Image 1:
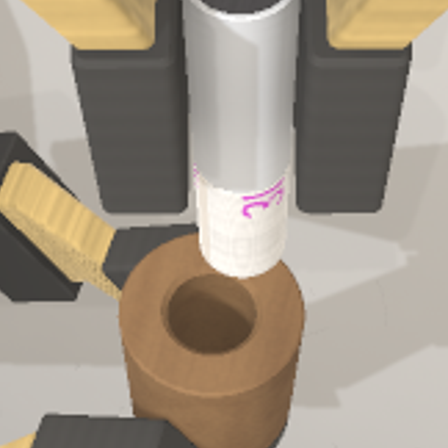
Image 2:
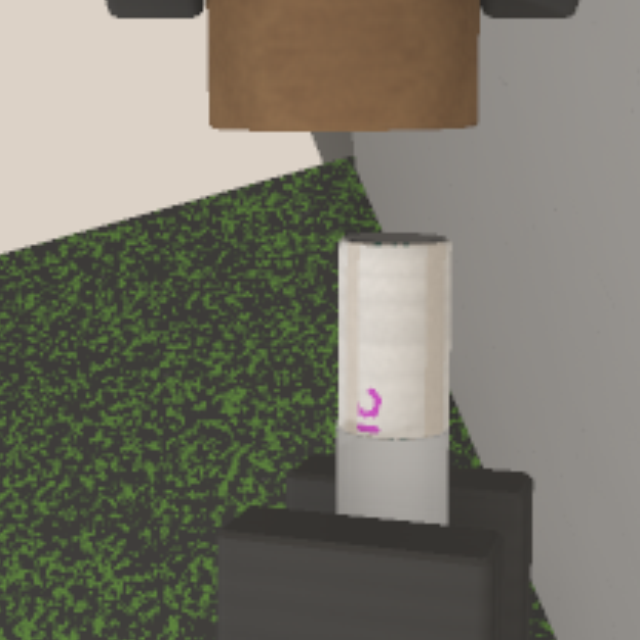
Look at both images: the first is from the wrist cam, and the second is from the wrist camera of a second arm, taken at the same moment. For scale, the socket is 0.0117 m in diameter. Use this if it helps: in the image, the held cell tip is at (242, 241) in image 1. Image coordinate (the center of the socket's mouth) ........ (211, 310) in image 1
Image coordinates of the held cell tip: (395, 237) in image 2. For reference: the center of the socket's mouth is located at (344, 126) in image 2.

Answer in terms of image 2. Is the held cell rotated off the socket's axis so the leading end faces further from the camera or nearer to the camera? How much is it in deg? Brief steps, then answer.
Leading end at (395, 237)
20 mm back along its center line: (392, 446)
If it were straight, that would be at (396, 444)
The difference has a component of 1.8 px nearer to the camera
At about 3.06 px/mm, that's 1.8 / 3.06 = 0.6 mm
Its rear end leans asin(0.6 / 20) = 2° that way, so its leading end points further from the camera
So: Further, 2°

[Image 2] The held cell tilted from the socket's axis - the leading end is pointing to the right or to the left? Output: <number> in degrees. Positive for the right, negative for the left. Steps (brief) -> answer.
Leading end at (395, 237)
20 mm back along its center line: (392, 446)
If it were straight, that would be at (396, 444)
The difference has a component of 3.3 px to the left
At about 10.55 px/mm, that's 3.3 / 10.55 = 0.3 mm
Its rear end leans asin(0.3 / 20) = 1° that way, so its leading end points to the right
So: 1

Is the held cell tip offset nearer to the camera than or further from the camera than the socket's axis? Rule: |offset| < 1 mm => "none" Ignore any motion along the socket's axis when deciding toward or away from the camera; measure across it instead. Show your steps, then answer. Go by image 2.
Image 2: leading end at (395, 237), socket at (344, 126)
Image 1: leading end at (242, 241), socket at (211, 310)
Let g be the gap along the axis, d the offset away from image 2's camera, and s the offset to the right in image 2
s ≈ 4.7 mm
In image 2 it looks 10.4 mm out along the axis: 1.0 g - 0.03 d = 10.4
In image 1 it looks 3.7 mm across the axis (right is positive): 0.97 d + 0.26 s = 3.7
Solving: g = 10.5 mm, d = 2.6 mm
So: Further
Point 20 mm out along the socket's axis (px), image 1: (212, 225)
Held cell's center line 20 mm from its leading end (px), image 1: (241, 141)
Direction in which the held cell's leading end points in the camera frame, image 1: [0.00, 0.39, 0.92]
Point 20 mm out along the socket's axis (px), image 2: (345, 343)
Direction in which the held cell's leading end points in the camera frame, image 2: [0.01, -1.00, -0.07]
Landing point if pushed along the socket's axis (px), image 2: (395, 125)
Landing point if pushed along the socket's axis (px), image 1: (240, 284)

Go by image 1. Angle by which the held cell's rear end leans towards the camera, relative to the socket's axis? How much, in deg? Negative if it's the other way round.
0
